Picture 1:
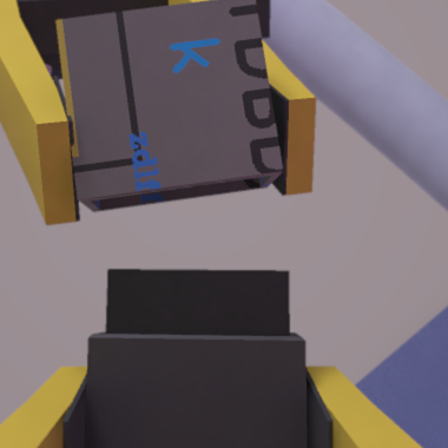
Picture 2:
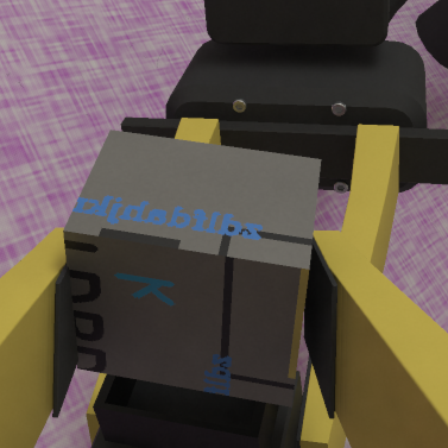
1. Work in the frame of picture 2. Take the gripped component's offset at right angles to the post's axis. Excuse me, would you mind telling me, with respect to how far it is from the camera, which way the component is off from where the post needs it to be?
Too near the camera

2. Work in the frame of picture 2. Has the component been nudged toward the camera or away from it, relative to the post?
Toward it

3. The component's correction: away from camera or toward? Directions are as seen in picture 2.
Away from the camera.

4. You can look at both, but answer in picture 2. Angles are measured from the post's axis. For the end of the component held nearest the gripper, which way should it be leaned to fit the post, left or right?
left

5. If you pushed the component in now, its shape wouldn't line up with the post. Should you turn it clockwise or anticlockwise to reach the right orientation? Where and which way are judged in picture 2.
Turn it clockwise.

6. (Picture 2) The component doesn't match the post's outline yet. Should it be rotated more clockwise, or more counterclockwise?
It should be rotated more clockwise.

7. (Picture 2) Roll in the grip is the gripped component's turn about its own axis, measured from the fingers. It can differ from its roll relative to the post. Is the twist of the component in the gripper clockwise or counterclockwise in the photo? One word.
clockwise

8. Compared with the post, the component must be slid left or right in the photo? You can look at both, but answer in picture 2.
Left

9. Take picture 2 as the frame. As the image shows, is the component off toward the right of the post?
Yes

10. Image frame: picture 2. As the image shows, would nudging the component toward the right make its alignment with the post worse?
Yes
